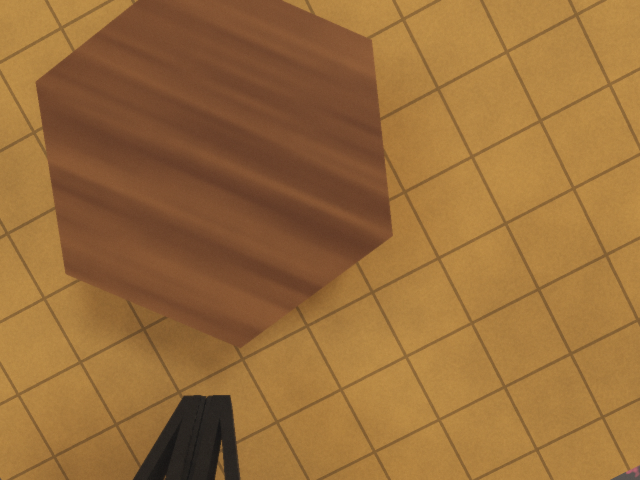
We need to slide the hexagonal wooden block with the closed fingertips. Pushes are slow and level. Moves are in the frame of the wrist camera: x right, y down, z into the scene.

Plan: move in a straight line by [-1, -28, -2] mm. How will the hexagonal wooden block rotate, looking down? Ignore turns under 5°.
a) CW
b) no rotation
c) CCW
b
